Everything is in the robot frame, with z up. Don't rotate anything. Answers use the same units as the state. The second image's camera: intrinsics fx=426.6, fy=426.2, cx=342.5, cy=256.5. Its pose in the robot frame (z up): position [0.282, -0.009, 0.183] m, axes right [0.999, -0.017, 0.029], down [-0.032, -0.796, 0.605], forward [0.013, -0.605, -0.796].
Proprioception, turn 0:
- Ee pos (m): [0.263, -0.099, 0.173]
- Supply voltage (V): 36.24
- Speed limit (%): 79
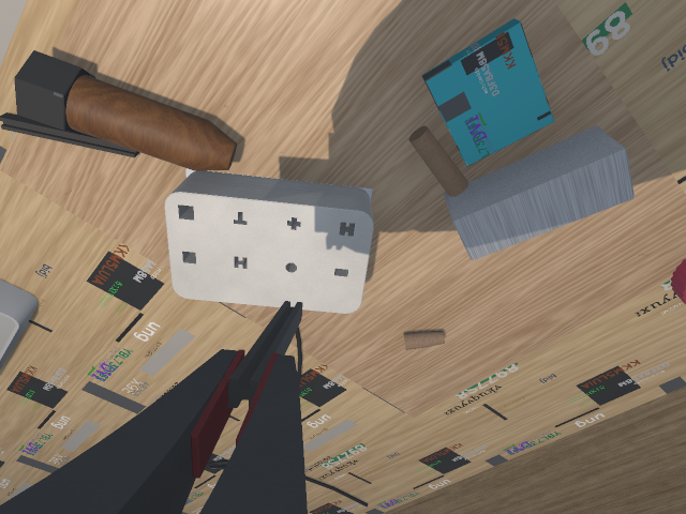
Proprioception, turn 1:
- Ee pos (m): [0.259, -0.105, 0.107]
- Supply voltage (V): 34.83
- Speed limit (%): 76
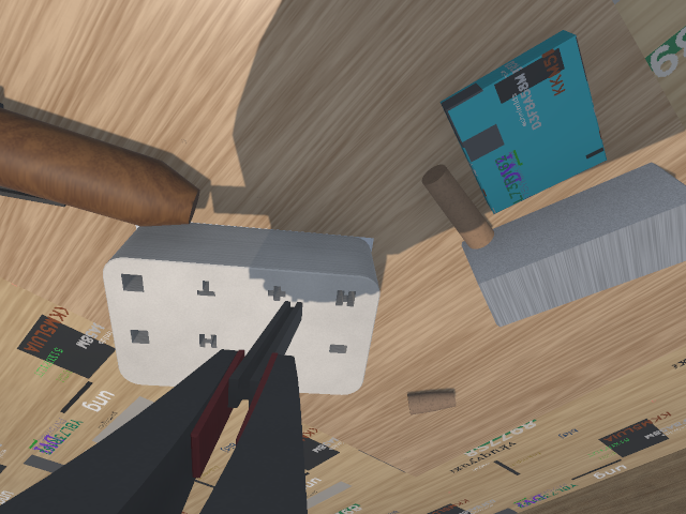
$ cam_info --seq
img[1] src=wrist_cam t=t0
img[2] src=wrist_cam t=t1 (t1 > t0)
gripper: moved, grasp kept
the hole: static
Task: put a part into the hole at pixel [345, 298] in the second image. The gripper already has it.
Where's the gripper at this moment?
[0.259, -0.105, 0.107]

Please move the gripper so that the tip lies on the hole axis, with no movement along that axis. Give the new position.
[0.281, -0.109, 0.107]

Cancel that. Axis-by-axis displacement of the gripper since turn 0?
[-0.004, -0.006, -0.066]
